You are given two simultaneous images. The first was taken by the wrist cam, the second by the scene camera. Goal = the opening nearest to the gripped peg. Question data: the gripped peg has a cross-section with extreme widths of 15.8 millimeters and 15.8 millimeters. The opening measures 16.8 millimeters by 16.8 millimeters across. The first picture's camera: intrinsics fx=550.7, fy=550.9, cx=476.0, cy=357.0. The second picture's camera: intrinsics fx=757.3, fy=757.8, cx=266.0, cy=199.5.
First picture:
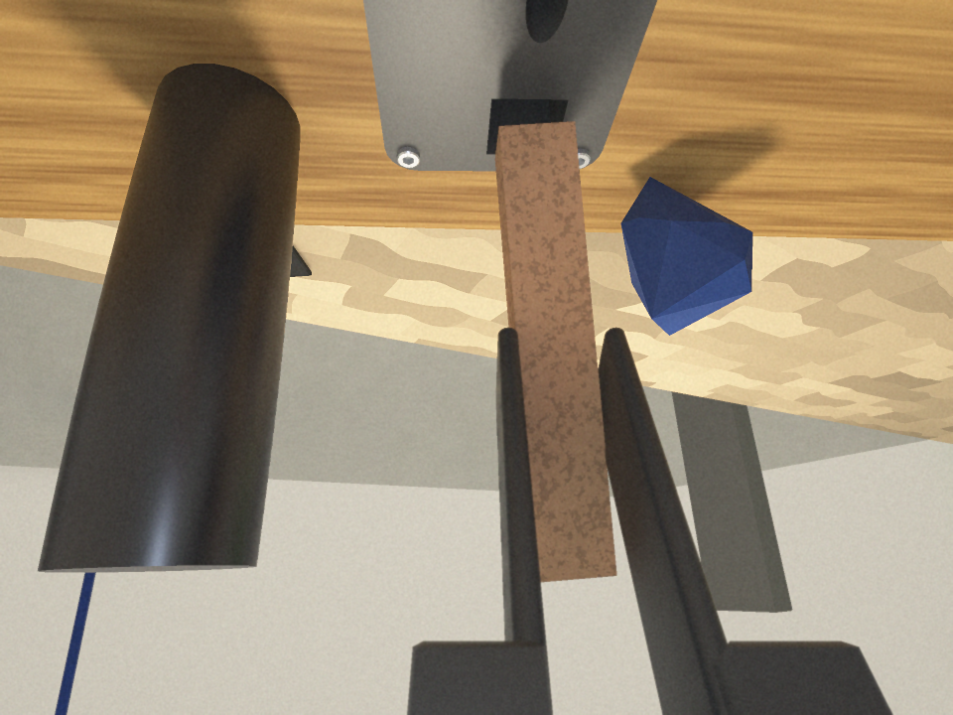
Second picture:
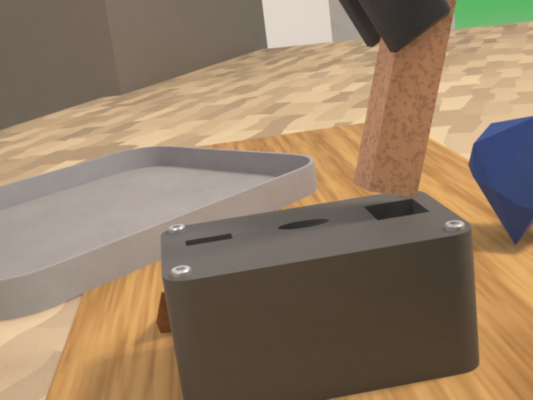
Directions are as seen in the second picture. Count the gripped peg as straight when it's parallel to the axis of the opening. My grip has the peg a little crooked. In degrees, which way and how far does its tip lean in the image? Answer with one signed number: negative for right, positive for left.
16°

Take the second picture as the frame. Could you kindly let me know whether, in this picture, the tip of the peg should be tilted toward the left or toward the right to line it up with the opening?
The tip should be tilted toward the right.

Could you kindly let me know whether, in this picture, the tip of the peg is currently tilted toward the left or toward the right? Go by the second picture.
The tip is tilted toward the left.

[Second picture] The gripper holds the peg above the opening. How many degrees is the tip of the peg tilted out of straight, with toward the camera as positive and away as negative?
+8°

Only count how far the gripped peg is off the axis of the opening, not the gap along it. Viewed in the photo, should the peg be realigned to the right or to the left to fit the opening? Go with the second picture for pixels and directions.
Right
